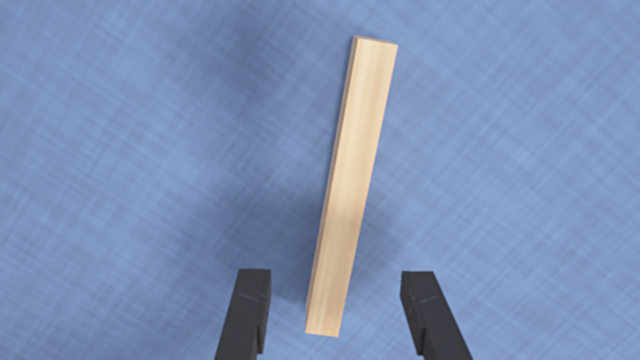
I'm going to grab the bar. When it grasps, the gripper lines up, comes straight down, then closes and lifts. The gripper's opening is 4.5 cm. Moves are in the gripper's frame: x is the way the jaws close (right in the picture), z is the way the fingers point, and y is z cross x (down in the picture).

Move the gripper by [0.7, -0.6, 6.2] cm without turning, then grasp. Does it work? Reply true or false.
false

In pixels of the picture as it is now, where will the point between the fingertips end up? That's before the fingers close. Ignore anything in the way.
[345, 202]

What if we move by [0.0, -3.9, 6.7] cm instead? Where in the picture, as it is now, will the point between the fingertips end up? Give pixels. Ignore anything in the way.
[332, 129]

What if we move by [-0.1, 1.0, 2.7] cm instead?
[329, 269]
